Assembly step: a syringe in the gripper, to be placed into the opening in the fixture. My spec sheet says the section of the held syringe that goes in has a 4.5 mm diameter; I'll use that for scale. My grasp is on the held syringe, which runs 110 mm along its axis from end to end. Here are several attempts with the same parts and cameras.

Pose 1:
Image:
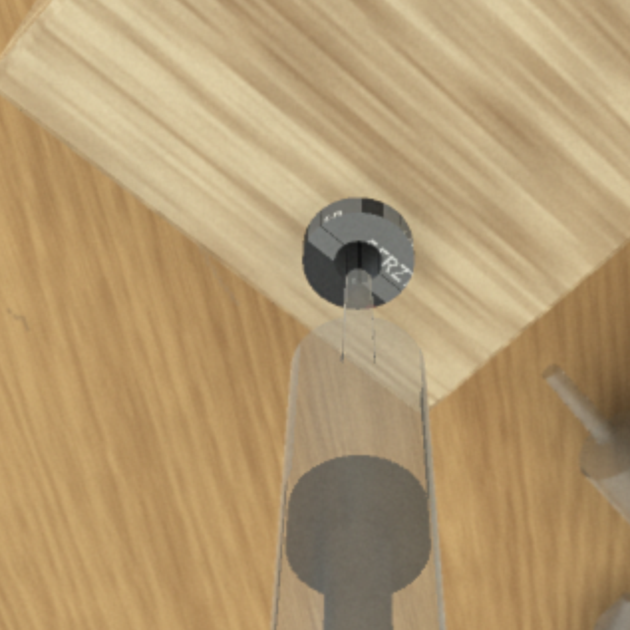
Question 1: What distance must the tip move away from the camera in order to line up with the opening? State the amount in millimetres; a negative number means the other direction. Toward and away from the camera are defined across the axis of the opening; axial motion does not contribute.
0.0
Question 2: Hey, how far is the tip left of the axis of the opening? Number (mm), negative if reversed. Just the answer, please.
0.0
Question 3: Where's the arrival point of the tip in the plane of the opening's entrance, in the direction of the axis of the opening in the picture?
(358, 262)

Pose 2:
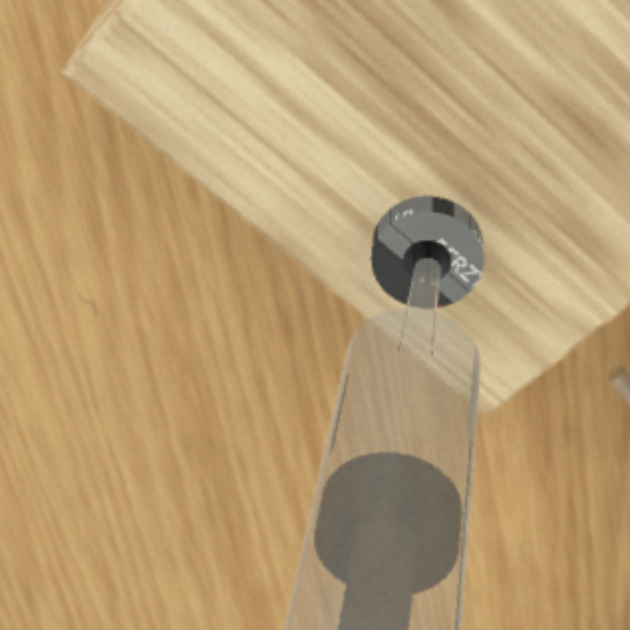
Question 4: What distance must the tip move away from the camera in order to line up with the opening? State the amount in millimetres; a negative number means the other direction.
1.3
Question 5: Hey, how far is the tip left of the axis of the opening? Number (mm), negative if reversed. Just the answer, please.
-0.1
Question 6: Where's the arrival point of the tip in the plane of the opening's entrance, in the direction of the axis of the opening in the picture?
(428, 253)
